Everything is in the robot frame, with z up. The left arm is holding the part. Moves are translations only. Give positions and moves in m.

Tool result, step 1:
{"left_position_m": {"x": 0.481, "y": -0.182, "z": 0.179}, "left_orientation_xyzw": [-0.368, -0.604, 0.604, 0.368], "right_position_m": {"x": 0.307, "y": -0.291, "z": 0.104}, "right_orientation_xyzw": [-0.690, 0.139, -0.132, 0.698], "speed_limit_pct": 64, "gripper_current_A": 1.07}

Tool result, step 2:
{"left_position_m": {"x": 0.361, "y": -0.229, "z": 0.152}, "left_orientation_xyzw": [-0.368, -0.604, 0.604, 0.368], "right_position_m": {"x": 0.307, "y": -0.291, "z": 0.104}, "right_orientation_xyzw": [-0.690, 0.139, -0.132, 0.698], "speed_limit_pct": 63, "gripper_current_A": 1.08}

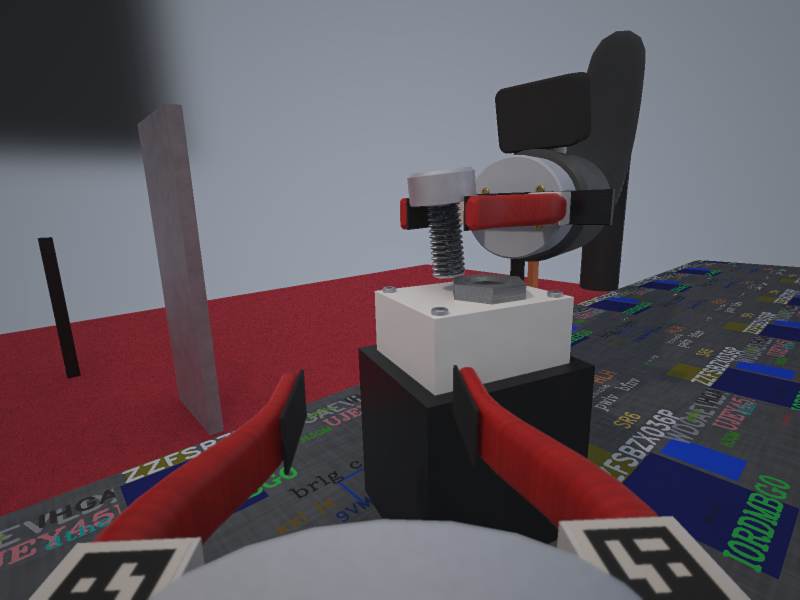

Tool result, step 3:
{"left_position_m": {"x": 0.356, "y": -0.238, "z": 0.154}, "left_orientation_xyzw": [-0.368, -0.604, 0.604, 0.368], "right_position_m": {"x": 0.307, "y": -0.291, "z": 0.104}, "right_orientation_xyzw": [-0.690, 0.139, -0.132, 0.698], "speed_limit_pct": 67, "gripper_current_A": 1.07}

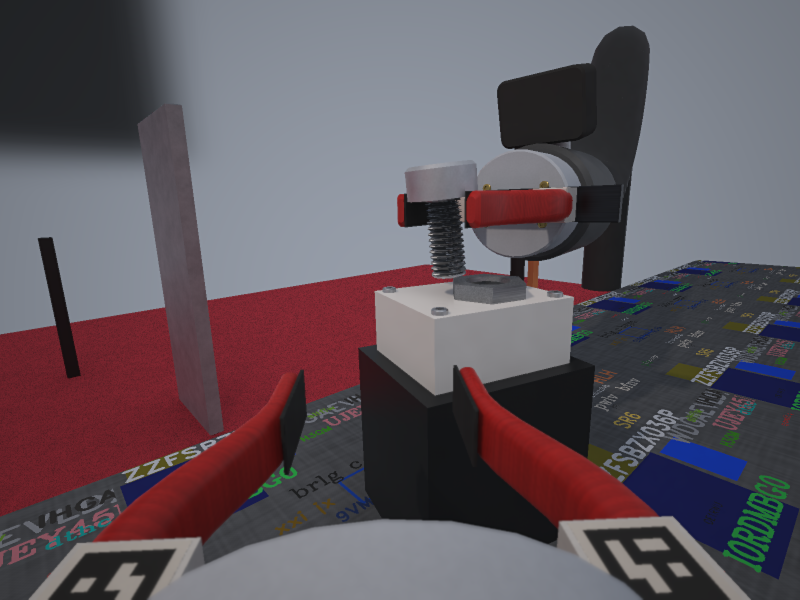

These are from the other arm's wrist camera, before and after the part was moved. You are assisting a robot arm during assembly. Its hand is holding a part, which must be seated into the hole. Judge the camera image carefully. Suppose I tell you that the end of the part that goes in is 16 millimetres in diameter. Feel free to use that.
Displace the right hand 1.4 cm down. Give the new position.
{"x": 0.307, "y": -0.291, "z": 0.090}

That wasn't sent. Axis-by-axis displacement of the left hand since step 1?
{"x": -0.125, "y": -0.056, "z": -0.025}
